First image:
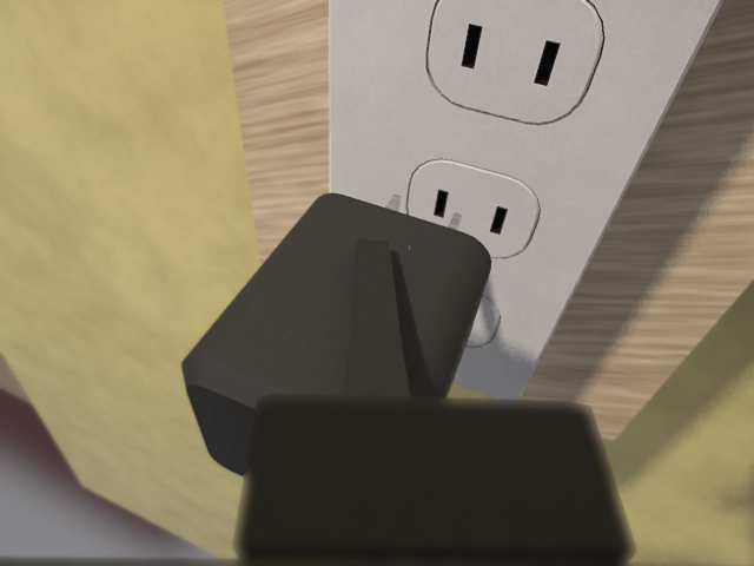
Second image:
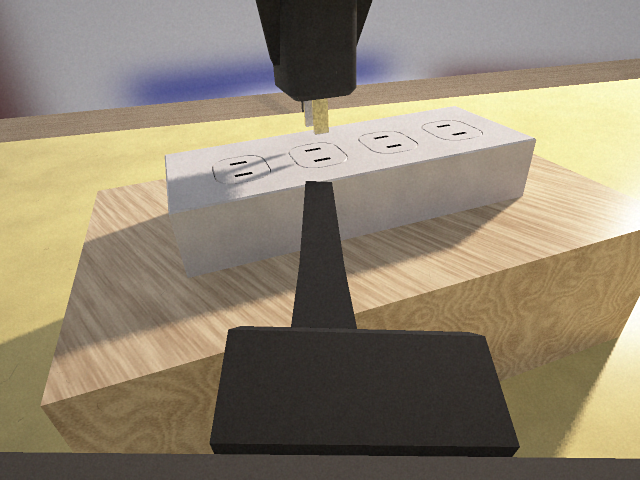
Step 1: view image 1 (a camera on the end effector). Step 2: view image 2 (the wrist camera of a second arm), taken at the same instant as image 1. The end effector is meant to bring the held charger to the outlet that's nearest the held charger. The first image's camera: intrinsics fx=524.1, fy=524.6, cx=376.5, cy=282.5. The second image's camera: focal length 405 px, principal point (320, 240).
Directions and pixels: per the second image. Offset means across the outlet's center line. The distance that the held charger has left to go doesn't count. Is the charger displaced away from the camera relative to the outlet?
Yes
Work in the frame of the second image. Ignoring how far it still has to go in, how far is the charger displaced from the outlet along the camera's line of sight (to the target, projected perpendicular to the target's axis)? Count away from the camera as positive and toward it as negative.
+7.9 mm
